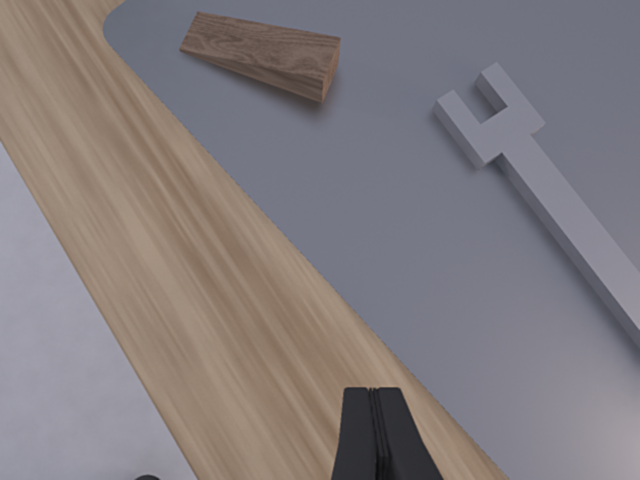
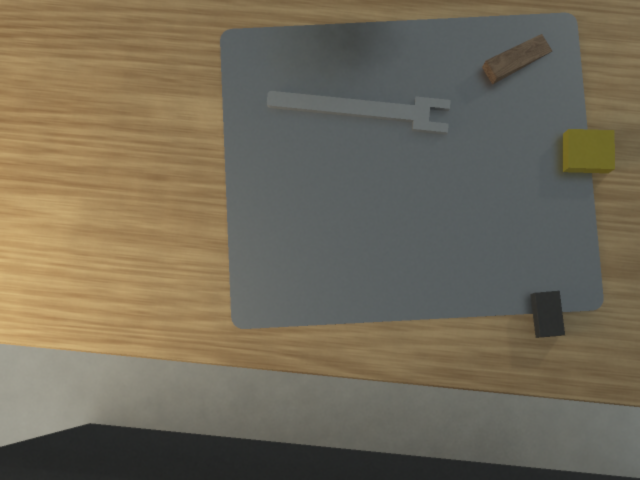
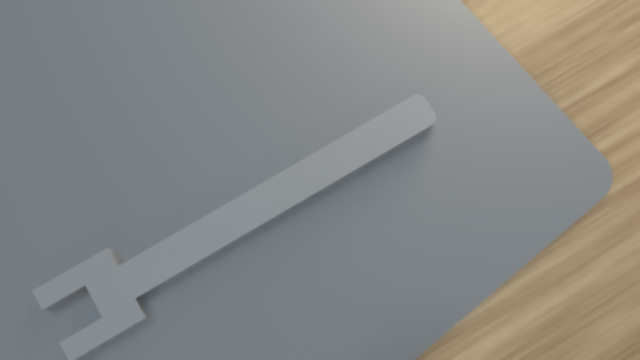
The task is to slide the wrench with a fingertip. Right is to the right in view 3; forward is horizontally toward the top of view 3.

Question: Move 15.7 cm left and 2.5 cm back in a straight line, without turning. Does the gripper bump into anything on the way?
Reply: No
